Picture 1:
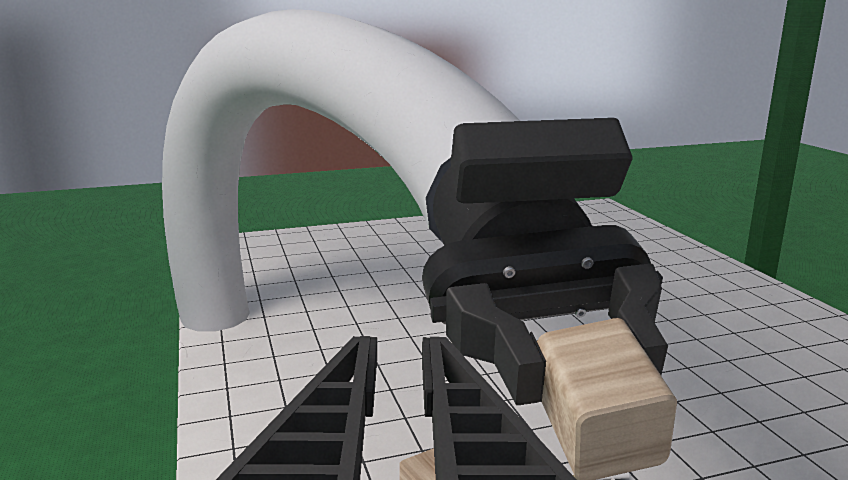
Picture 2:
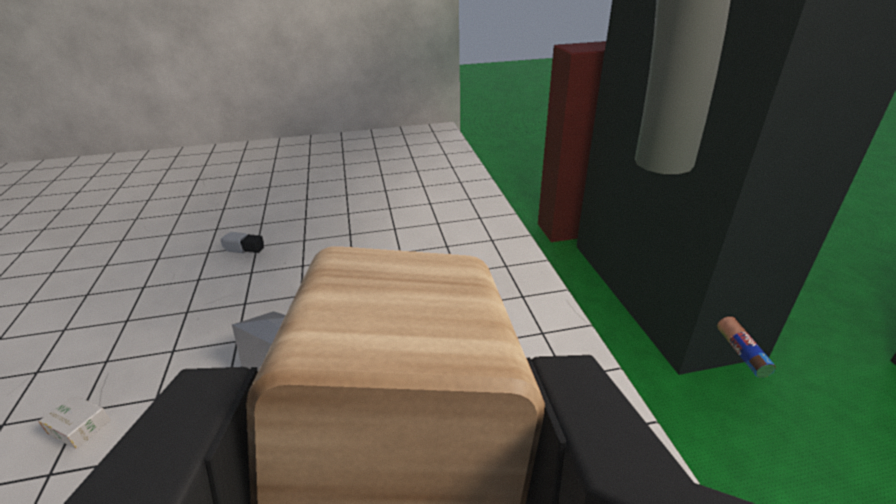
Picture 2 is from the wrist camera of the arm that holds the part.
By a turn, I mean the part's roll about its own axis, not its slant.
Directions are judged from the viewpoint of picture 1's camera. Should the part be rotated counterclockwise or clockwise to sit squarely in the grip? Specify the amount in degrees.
Clockwise, 5.3°

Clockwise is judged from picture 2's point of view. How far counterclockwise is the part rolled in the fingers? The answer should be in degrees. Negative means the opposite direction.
-5.3
